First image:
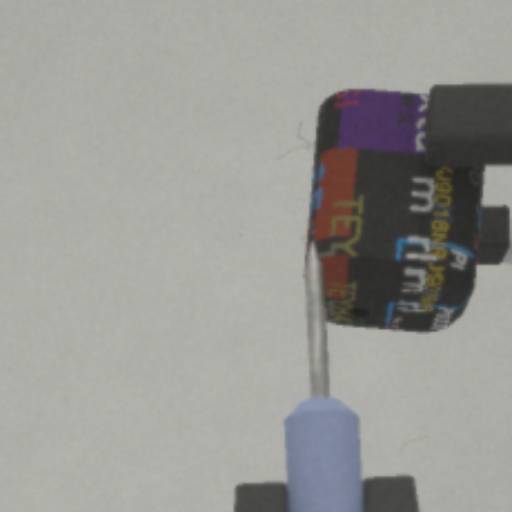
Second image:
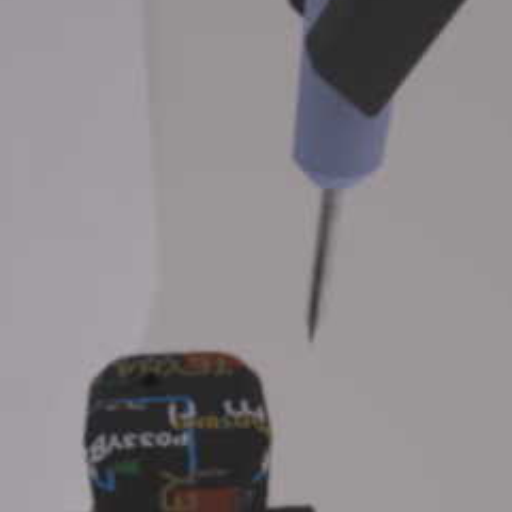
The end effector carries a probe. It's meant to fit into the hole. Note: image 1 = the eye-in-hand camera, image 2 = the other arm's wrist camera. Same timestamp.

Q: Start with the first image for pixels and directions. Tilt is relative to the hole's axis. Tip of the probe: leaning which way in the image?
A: Left

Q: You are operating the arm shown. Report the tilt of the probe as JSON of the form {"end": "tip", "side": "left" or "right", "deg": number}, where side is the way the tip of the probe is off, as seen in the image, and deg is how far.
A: {"end": "tip", "side": "left", "deg": 8}

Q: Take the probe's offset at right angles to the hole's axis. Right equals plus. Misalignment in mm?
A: -7.0 mm

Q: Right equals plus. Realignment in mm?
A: 7.0 mm

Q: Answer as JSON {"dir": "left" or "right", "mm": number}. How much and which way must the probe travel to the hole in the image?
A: {"dir": "right", "mm": 7.0}

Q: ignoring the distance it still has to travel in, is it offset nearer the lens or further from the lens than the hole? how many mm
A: nearer the lens, 20.0 mm
